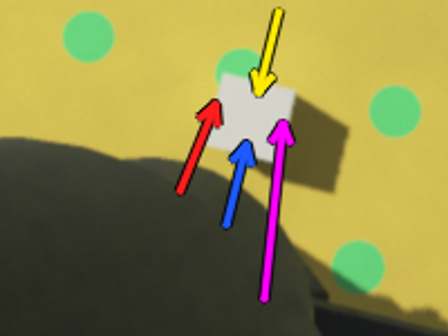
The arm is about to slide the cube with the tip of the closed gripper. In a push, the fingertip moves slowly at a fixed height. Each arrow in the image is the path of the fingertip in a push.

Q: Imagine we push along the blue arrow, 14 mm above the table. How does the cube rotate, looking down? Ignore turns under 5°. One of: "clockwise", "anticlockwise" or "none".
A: none
